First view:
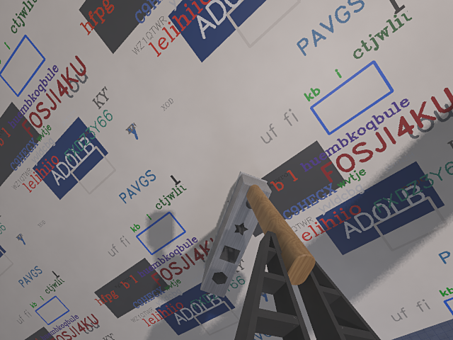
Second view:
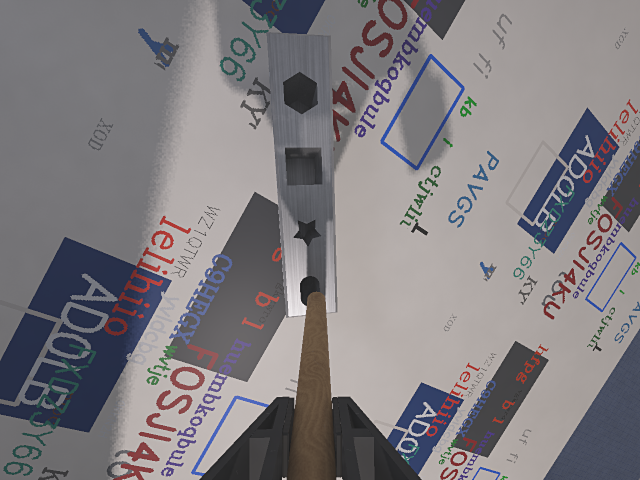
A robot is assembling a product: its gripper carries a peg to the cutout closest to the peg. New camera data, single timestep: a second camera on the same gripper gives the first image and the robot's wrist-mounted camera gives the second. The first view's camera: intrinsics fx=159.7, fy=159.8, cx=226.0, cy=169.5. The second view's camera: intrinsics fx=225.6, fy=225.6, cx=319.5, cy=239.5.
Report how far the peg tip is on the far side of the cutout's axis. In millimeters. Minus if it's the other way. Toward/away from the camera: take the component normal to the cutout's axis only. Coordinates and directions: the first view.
-10.9
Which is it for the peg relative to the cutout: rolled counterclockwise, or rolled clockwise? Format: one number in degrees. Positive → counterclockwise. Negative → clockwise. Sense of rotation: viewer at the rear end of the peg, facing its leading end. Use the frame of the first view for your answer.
-2
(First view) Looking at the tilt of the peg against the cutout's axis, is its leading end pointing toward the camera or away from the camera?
toward
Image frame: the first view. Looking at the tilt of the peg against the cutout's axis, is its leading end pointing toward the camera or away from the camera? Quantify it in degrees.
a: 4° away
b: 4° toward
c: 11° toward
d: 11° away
b
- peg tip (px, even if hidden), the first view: [252, 192]
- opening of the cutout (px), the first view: [252, 200]
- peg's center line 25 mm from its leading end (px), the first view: [258, 201]
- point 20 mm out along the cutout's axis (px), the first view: [254, 208]
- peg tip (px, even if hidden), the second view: [316, 305]
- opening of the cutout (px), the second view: [310, 291]
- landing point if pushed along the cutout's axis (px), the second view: [316, 305]
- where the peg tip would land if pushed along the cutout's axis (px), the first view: [252, 192]
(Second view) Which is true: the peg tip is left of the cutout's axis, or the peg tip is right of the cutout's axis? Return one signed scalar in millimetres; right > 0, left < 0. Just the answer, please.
+1.9
